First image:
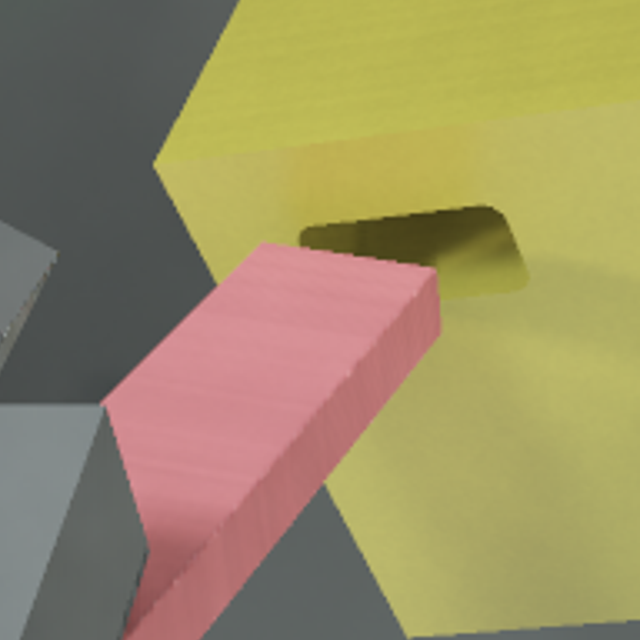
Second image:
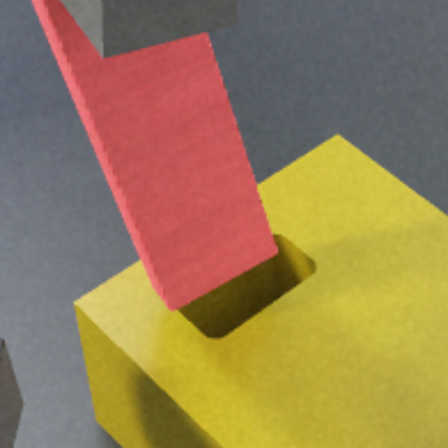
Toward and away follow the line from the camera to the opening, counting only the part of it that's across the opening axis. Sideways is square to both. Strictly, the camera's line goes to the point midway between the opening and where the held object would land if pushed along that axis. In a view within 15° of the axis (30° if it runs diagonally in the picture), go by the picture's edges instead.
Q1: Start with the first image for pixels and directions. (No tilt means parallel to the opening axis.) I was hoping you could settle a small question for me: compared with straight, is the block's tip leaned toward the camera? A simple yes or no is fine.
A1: No
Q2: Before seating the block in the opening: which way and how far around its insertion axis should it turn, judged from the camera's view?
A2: counterclockwise 13°
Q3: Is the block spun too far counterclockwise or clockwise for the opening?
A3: Clockwise
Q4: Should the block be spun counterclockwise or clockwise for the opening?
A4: Counterclockwise
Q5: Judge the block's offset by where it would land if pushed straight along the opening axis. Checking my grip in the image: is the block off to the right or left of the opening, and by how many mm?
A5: Left, 4.0 mm
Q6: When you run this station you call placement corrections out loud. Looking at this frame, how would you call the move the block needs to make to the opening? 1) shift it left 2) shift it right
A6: 2
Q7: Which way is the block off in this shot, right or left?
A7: It's off to the left.
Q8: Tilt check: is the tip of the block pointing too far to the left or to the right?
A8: right
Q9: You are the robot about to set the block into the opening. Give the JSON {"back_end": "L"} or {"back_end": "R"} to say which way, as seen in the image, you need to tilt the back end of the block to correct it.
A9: {"back_end": "R"}
